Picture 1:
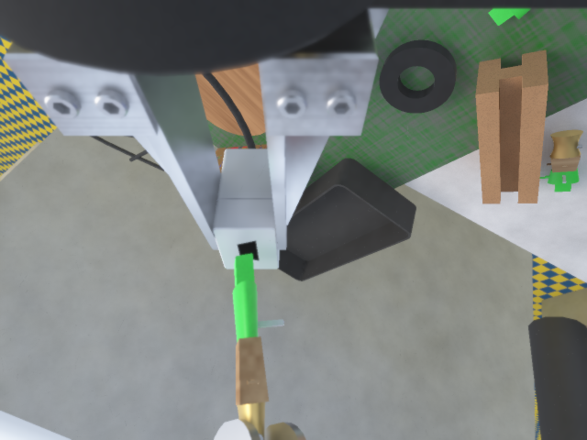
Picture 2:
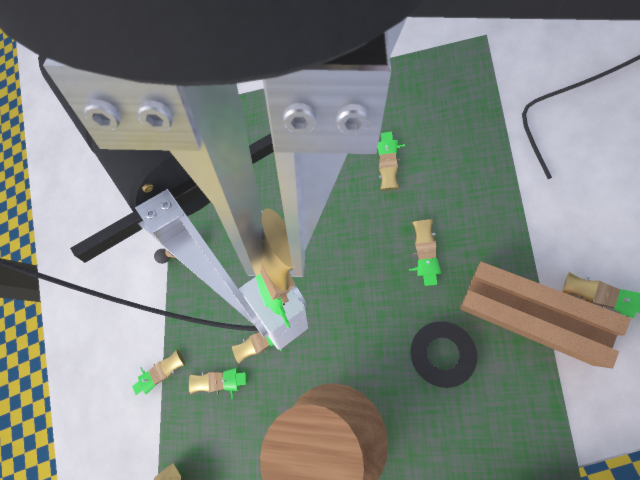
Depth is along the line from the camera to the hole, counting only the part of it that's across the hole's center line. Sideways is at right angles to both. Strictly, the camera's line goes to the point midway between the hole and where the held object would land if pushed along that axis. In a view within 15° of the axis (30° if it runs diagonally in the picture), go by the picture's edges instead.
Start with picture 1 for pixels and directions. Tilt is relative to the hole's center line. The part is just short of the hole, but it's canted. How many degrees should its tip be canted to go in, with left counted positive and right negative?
-8°
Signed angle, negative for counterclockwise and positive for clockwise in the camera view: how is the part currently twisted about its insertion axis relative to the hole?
11°
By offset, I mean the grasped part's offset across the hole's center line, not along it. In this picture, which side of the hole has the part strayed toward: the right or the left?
It has strayed toward the left.
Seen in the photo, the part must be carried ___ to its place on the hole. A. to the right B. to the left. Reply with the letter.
A
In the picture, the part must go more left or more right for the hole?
More right
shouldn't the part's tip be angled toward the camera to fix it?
no
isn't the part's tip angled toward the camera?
yes
